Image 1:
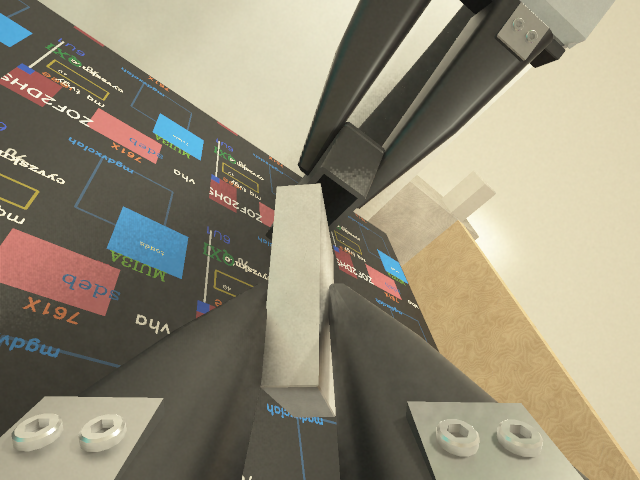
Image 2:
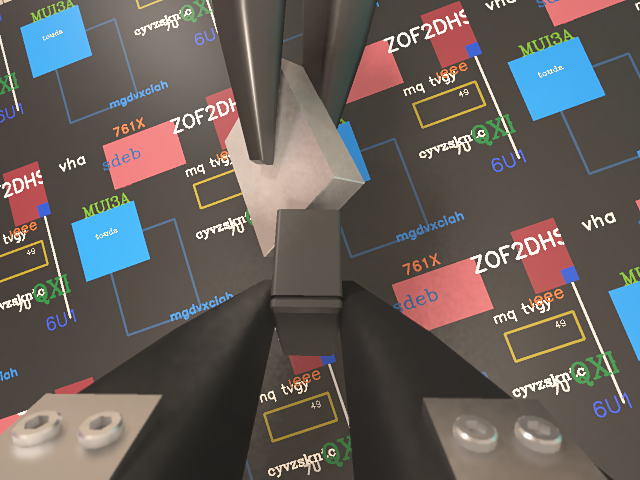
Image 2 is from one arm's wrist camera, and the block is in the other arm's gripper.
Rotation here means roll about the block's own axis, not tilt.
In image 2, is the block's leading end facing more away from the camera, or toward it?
Toward

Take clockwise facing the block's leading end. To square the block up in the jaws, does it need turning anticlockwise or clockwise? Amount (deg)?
Anticlockwise, 8.4°
